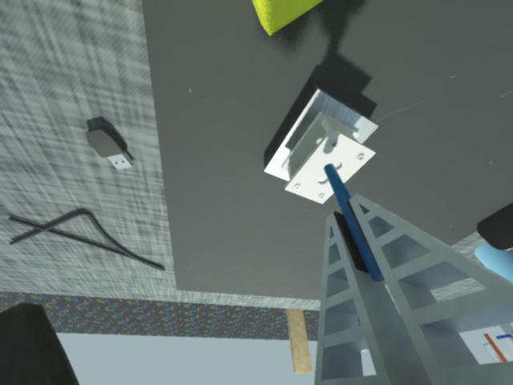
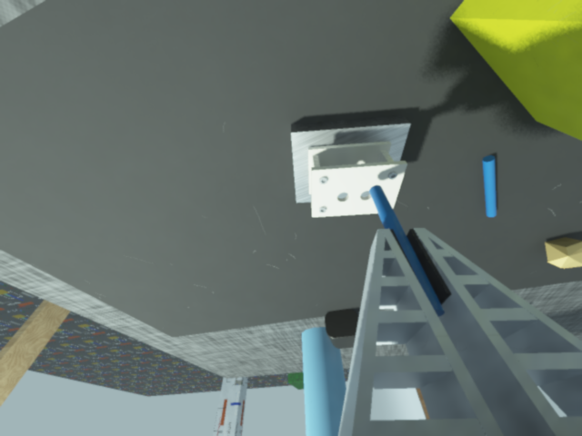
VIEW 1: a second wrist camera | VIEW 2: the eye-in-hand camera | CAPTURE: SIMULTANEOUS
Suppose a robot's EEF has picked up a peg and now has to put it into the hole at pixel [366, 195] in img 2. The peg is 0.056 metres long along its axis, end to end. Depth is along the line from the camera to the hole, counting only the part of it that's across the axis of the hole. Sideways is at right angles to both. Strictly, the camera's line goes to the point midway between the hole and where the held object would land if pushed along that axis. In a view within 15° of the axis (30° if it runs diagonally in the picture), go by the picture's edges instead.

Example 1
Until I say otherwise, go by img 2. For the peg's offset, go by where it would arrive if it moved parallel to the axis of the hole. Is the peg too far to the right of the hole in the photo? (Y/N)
Y
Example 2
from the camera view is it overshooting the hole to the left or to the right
to the right
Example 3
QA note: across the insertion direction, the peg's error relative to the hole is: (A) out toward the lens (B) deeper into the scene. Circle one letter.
A
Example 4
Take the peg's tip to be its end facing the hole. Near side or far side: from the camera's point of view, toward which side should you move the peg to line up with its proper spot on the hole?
Far side
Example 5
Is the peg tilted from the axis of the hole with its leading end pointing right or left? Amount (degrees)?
1 deg right
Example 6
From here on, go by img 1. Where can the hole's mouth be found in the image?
(337, 166)
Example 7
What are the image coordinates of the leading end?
(328, 167)
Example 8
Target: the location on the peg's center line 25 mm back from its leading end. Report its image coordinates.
(346, 203)
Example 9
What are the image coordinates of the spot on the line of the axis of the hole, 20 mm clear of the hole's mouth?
(350, 189)
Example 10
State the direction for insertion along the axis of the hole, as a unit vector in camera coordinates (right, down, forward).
[-0.01, -0.68, 0.73]
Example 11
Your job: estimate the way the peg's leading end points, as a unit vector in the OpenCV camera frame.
[-0.02, -0.70, 0.72]
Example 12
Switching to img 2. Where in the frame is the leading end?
(375, 190)
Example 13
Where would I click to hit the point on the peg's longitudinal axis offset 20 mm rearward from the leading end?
(389, 220)
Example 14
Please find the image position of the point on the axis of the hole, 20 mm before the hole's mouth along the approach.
(378, 223)
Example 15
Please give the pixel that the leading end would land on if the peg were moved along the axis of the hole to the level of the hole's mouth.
(370, 180)
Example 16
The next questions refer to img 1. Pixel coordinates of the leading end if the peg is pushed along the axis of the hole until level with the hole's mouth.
(324, 159)
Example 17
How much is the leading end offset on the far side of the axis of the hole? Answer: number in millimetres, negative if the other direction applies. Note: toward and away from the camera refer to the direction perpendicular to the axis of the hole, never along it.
-8
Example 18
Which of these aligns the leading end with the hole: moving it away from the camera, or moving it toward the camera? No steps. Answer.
Away
